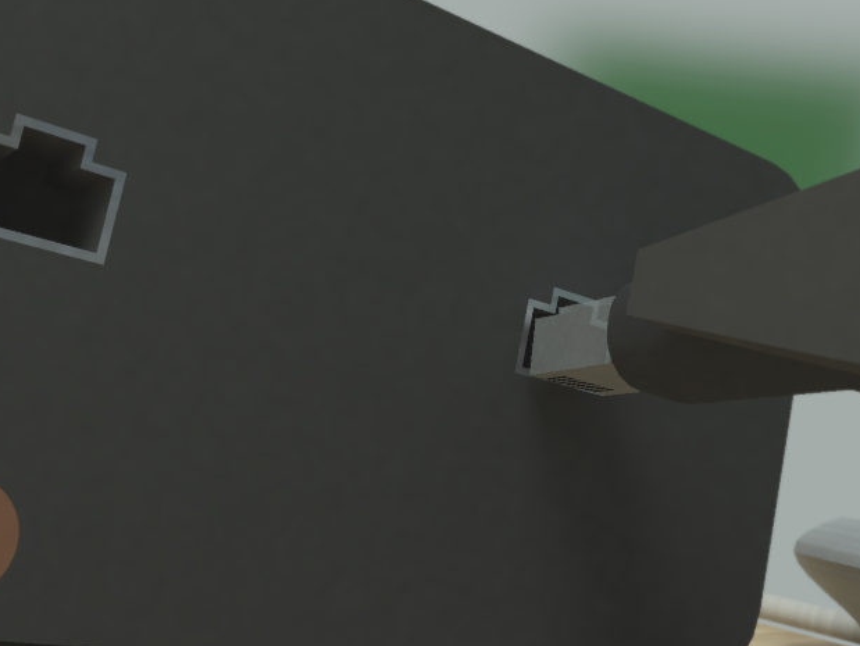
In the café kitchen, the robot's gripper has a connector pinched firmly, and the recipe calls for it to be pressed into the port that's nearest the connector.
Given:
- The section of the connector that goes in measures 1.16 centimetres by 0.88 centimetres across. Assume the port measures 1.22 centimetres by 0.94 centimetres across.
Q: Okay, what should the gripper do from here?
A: Tilt the connector's rear end 8.0° down in the image, pivoting on its tip. Move the connector 1.2 mm up in the image and 1.1 mm away from the camera. Then push it straight in.
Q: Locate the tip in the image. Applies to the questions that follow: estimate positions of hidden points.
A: (569, 358)
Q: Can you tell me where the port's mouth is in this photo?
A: (567, 348)
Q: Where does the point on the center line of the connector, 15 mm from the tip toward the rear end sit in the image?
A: (662, 343)
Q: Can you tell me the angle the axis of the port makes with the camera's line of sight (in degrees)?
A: 39.1°
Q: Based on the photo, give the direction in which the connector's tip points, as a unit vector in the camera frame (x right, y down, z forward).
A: [-0.56, 0.15, 0.81]
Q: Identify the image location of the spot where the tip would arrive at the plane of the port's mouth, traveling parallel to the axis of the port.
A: (559, 357)
